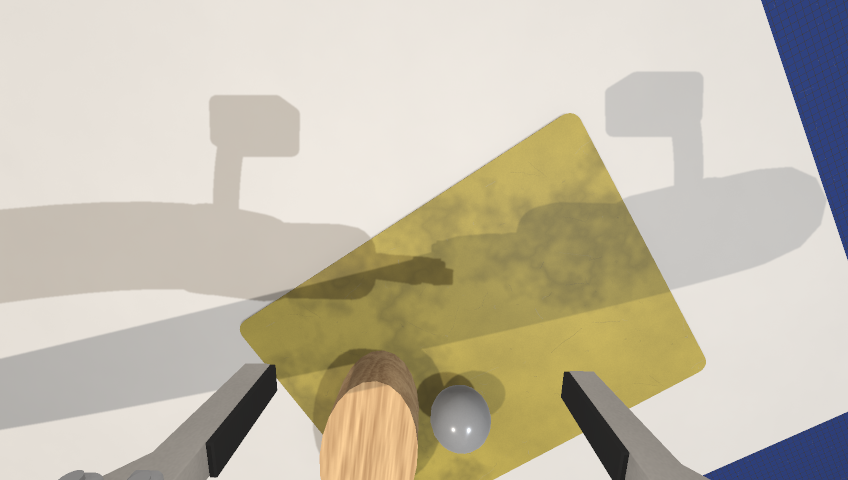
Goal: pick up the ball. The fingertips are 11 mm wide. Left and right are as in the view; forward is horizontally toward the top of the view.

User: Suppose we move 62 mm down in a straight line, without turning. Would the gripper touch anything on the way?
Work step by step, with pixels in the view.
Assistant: Path of the gripper's tip: (419, 380) to (421, 313)
Height above the table: 108 mm to 47 mm
Nothing is in the way.
Answer: No
